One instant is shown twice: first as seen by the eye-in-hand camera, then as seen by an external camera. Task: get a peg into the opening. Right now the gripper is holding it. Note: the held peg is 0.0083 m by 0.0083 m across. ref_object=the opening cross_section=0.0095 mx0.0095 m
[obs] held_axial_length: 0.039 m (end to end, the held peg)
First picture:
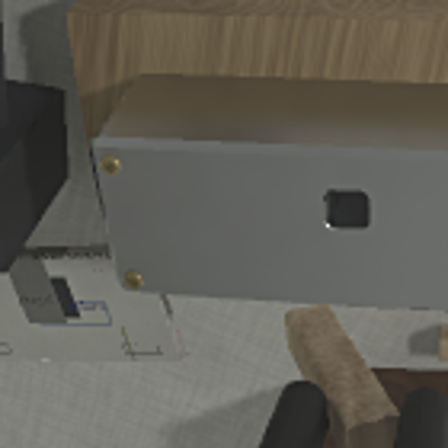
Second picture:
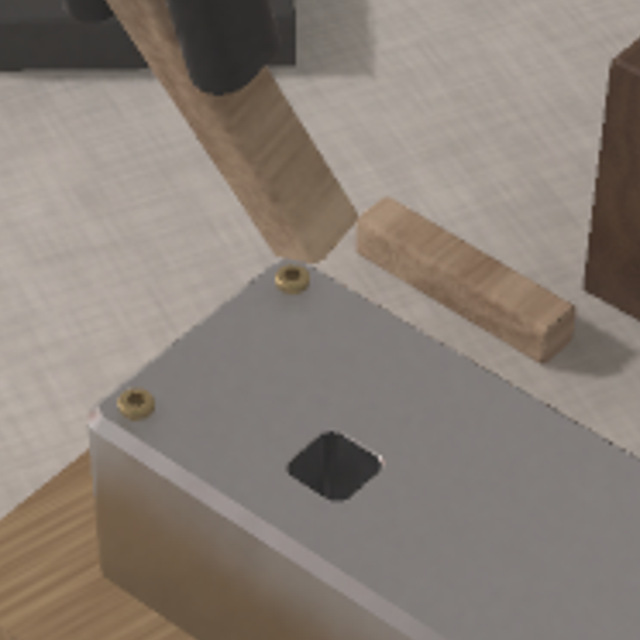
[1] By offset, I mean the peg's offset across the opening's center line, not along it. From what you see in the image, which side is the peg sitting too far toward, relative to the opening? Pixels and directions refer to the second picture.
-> The left
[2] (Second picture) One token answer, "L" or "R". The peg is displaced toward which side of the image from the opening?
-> L
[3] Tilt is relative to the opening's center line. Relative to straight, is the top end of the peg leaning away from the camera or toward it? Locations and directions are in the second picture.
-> It leans 5 degrees away from the camera.
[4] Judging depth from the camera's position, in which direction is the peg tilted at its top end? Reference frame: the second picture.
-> Away from the camera's position
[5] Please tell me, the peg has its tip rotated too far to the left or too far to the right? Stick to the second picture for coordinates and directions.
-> Too far to the right.
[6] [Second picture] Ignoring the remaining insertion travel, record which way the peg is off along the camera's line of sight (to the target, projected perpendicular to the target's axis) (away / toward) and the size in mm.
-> Toward, 3 mm
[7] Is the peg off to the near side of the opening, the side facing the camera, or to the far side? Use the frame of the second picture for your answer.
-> near
